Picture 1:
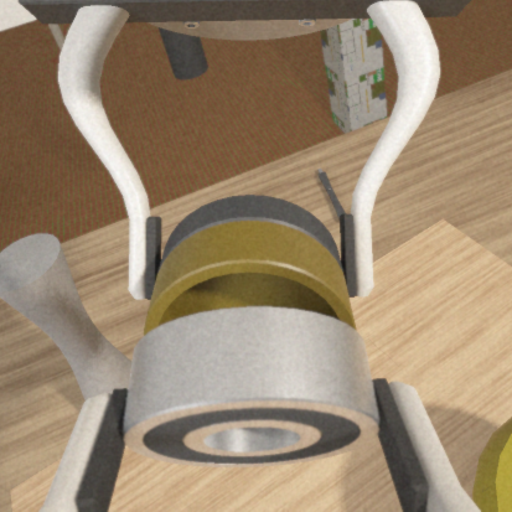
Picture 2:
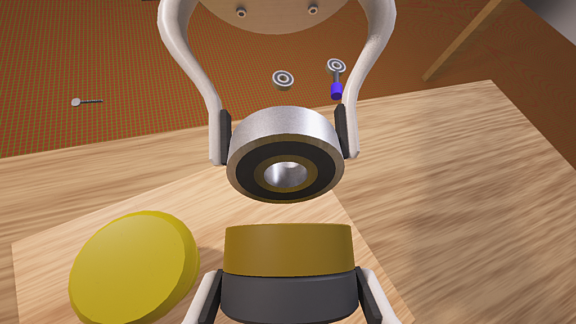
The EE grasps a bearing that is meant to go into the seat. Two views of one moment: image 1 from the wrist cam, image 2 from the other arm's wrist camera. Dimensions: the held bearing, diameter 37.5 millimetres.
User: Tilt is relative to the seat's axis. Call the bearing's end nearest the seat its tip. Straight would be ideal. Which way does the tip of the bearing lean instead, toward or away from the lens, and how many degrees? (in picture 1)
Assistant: Toward the lens, 20°
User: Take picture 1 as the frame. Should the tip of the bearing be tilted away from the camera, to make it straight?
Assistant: Yes
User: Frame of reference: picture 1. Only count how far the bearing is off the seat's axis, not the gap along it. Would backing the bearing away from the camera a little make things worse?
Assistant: No
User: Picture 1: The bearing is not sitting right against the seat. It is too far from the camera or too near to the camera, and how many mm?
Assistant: Too near to the camera, by 14.0 mm.
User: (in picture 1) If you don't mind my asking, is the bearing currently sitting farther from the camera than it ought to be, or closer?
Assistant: closer
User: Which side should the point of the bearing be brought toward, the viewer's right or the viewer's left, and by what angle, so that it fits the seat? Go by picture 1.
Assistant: The viewer's right, 3°
